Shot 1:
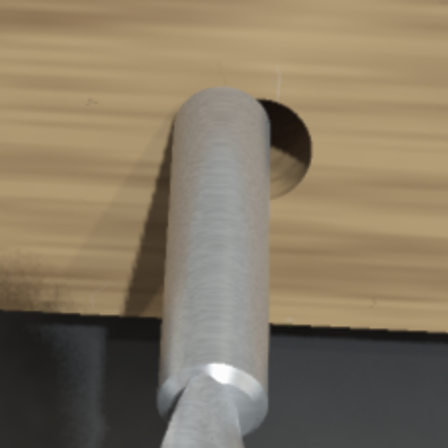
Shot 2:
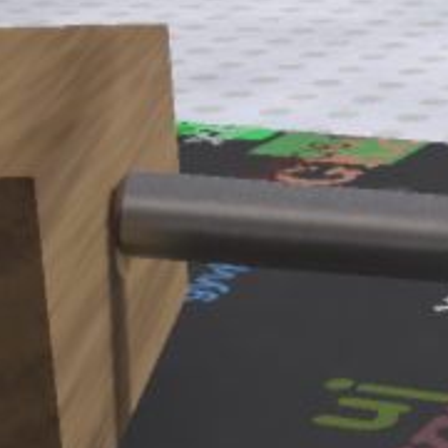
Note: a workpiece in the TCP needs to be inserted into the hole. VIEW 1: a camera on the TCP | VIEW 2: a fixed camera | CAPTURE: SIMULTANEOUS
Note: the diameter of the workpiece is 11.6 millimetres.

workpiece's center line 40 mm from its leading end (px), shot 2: (420, 237)
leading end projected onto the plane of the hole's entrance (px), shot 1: (222, 121)
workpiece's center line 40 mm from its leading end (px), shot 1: (213, 372)
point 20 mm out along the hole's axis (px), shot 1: (256, 250)
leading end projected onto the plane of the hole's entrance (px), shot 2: (114, 213)

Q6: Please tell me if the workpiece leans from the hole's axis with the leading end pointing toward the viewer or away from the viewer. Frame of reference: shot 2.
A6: toward

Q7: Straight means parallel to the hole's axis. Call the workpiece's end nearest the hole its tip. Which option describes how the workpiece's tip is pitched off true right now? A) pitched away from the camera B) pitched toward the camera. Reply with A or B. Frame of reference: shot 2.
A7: B

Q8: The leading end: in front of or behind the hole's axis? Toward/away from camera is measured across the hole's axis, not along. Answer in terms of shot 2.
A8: in front

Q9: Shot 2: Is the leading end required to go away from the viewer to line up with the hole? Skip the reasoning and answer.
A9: yes
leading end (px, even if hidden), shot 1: (222, 124)
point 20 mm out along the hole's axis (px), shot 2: (270, 225)
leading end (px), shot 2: (119, 212)

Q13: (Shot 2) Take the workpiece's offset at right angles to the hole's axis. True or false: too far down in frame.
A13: False

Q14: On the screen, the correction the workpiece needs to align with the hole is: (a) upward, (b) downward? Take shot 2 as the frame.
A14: (b) downward
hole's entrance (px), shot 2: (122, 229)
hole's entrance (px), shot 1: (257, 152)

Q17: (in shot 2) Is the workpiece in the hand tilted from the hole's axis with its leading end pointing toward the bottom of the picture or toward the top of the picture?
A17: up

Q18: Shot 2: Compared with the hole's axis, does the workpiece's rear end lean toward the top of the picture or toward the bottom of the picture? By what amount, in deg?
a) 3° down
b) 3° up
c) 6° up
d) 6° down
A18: d
